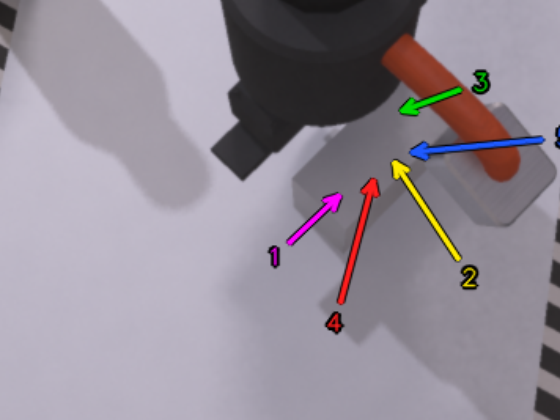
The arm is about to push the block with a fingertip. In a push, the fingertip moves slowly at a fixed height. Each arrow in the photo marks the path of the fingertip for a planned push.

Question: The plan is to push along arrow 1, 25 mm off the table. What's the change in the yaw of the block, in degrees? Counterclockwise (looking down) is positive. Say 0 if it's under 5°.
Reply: 0
